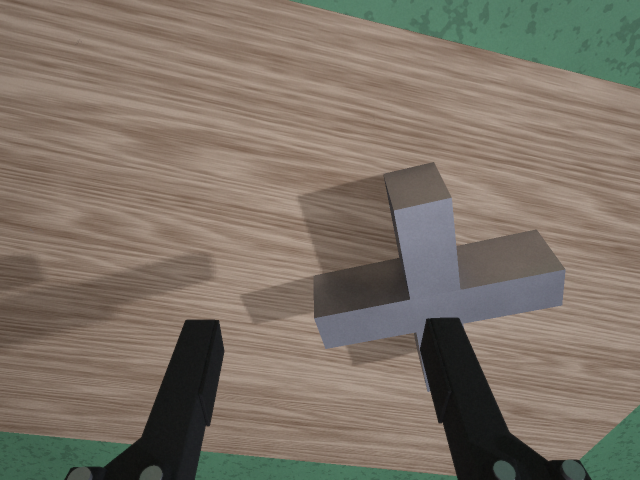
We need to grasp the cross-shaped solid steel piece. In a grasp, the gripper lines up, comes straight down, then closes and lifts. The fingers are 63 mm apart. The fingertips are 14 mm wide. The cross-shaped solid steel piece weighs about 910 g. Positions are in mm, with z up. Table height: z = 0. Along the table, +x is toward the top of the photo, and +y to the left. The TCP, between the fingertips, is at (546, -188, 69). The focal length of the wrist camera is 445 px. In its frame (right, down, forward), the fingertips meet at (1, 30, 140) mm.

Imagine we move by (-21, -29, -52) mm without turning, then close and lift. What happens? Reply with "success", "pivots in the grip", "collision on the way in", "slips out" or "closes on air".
collision on the way in

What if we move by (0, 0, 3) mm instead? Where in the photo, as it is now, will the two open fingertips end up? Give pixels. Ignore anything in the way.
(220, 342) and (424, 340)
